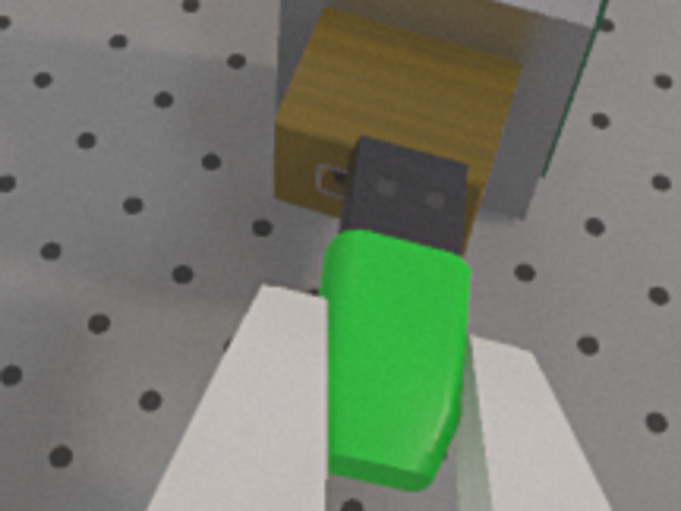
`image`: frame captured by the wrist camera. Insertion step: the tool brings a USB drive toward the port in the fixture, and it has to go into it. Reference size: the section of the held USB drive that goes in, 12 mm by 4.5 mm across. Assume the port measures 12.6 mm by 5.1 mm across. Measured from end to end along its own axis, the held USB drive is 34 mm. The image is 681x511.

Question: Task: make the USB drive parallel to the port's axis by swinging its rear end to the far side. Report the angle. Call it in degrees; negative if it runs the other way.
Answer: 2

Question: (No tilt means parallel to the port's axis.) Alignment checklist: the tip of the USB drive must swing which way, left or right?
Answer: right

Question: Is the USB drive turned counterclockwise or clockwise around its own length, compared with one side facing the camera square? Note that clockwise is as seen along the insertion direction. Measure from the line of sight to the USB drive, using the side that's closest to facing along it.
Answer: Clockwise

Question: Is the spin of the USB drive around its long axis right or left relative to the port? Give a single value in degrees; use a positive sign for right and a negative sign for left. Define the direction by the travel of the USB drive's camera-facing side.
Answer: 13

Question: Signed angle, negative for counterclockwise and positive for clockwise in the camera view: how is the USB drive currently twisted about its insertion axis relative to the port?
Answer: 13°

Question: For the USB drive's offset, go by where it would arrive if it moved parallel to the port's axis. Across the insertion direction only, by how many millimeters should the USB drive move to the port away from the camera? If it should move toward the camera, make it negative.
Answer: +13.3 mm

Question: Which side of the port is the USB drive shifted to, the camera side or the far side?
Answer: The camera side, 13.3 mm.

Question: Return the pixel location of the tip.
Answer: (408, 158)

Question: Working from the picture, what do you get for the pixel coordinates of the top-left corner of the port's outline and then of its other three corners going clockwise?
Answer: (320, 165), (426, 198), (421, 220), (318, 188)

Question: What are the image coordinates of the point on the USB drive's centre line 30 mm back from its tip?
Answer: (379, 427)

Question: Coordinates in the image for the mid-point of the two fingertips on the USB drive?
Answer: (388, 334)

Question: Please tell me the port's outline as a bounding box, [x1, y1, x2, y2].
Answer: [318, 165, 426, 220]

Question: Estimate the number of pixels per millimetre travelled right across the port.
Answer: 8.7

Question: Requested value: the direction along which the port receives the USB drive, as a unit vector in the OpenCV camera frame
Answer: [0.32, -0.77, 0.55]

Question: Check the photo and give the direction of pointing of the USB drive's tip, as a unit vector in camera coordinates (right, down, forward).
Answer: [0.13, -0.81, 0.57]

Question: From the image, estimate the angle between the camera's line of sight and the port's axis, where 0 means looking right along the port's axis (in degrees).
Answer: 59 degrees

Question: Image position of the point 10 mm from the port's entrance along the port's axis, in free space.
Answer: (345, 265)

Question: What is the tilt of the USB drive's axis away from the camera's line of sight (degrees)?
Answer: 56 degrees

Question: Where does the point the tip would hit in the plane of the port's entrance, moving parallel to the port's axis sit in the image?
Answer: (414, 141)

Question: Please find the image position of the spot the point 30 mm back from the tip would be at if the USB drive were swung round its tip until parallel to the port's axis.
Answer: (318, 413)

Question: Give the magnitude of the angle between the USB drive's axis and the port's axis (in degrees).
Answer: 11 degrees
